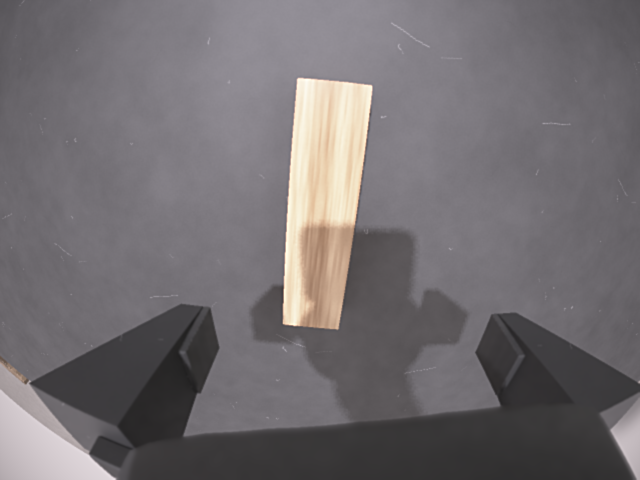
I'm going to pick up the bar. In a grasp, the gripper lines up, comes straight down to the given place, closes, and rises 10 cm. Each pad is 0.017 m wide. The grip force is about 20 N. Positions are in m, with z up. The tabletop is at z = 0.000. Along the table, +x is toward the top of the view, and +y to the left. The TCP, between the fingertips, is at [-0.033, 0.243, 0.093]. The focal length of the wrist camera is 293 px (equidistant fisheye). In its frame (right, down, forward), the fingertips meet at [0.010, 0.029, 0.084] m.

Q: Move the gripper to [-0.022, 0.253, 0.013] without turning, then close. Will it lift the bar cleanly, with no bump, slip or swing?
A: Yes
